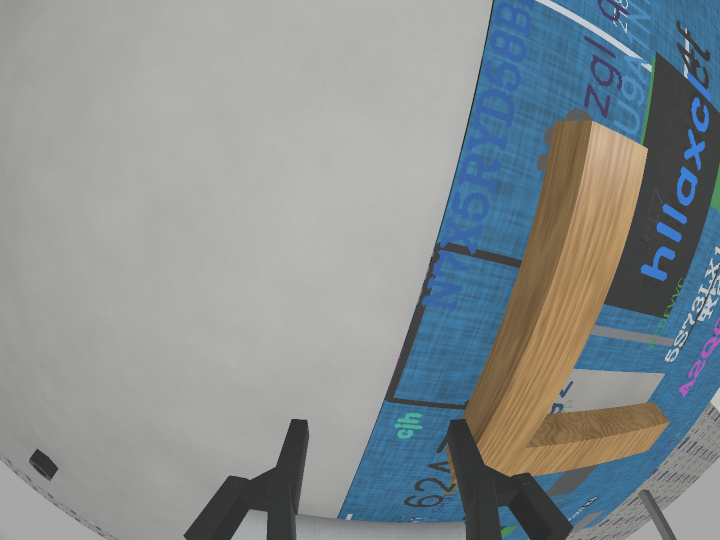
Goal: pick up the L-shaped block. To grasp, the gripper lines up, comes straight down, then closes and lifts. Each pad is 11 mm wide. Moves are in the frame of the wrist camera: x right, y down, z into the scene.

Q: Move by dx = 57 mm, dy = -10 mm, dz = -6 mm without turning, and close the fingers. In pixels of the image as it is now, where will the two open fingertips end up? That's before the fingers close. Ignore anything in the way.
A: (450, 410) and (571, 396)

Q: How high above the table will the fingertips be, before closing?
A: 16 mm

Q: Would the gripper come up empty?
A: No

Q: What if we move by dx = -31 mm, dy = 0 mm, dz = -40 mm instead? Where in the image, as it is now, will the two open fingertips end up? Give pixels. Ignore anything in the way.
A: (198, 470) and (378, 489)

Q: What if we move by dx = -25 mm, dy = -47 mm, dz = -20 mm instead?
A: (223, 323) and (398, 329)

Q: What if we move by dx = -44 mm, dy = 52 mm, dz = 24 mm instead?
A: (242, 482) and (347, 492)
